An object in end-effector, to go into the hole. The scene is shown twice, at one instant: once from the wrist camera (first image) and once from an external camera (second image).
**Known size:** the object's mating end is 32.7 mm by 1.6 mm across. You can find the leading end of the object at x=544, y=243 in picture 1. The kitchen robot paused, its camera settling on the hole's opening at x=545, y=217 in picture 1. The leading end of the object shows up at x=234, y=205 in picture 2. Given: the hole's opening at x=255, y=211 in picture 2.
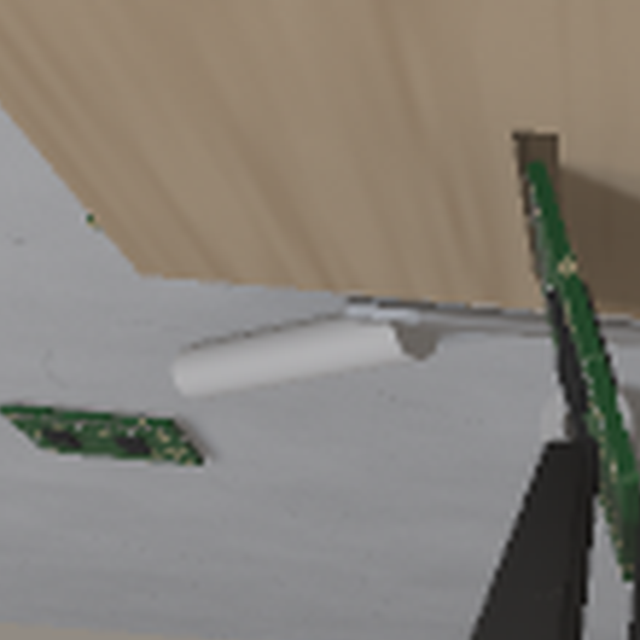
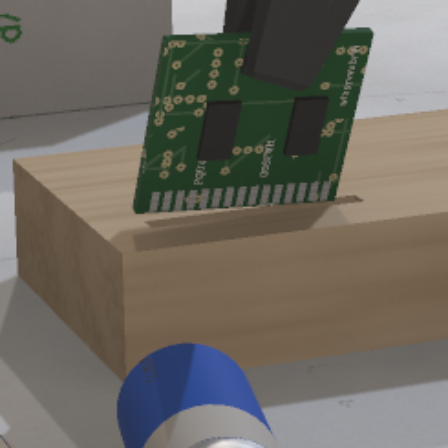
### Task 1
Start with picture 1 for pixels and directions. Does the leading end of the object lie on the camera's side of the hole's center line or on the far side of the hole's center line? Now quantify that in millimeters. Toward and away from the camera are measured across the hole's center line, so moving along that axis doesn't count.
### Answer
3.4 mm to the far side
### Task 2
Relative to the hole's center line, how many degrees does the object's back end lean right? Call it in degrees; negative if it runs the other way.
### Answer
21
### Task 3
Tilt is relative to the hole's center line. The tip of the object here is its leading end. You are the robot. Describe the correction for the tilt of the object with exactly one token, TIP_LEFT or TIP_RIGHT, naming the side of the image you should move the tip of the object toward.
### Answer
TIP_RIGHT
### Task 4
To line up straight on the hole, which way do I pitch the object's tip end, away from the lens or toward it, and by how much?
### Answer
Toward the lens, 6°
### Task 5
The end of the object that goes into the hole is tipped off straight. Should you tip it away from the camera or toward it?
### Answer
toward
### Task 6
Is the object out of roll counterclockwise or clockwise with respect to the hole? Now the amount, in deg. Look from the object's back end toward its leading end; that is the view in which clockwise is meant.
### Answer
0°
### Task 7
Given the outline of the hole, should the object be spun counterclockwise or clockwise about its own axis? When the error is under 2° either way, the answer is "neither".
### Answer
neither
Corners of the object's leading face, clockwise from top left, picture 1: x=525, y=161, x=543, y=157, x=559, y=310, x=544, y=314
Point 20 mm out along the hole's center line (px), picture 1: x=522, y=416
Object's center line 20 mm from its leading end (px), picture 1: x=599, y=429
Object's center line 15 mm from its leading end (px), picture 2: x=251, y=124
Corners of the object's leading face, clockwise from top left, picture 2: x=132, y=208, x=330, y=195, x=334, y=201, x=135, y=214
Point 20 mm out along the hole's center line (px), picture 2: x=253, y=84
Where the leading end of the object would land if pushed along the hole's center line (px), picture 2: x=234, y=213
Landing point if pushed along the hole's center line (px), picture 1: x=545, y=231
